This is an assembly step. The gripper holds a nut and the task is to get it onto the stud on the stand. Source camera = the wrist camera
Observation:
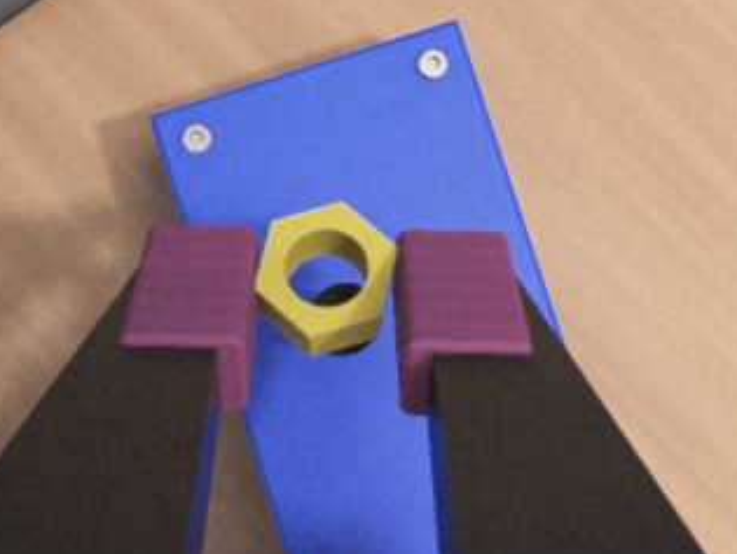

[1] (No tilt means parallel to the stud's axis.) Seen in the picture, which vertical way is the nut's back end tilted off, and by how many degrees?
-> Up, 17.2°
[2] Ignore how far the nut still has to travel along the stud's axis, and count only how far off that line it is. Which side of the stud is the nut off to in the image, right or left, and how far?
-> Left, 2.1 mm
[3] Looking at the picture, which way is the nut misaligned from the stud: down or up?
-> Up
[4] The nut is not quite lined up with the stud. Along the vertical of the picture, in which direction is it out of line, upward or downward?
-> Upward
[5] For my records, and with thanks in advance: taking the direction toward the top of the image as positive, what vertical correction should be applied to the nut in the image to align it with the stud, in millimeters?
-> -2.6 mm
